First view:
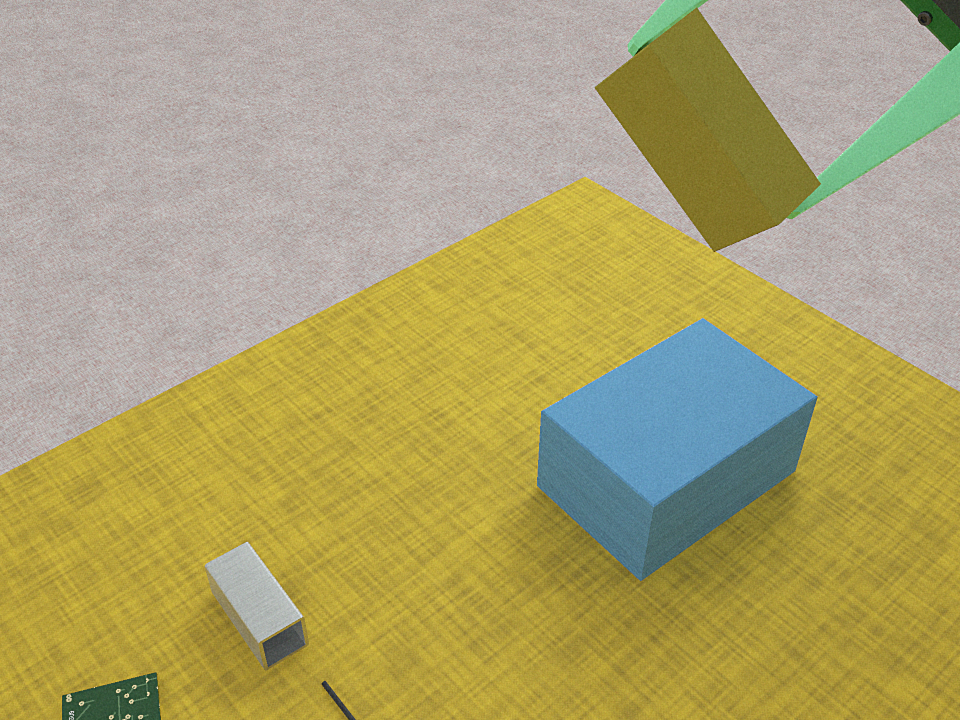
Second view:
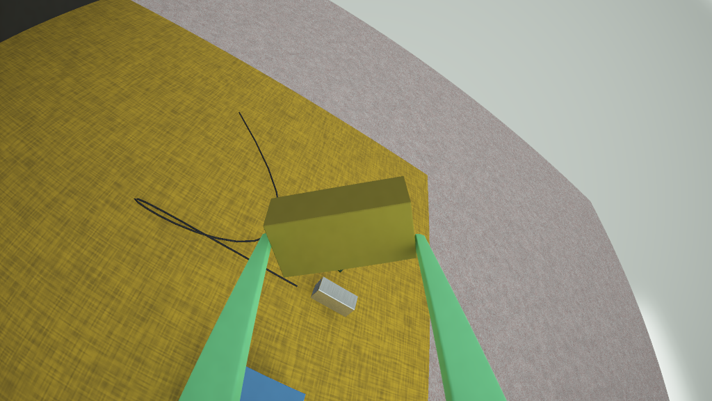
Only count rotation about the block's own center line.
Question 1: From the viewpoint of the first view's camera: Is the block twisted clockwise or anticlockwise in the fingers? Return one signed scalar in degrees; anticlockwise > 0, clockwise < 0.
-12
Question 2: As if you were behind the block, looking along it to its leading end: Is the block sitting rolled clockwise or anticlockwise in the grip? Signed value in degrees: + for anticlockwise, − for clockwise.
12
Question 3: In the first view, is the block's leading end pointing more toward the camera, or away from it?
Toward
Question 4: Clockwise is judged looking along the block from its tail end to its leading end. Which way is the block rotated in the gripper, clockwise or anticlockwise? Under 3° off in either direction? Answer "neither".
Anticlockwise
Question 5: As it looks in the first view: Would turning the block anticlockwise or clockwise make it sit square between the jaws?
Anticlockwise
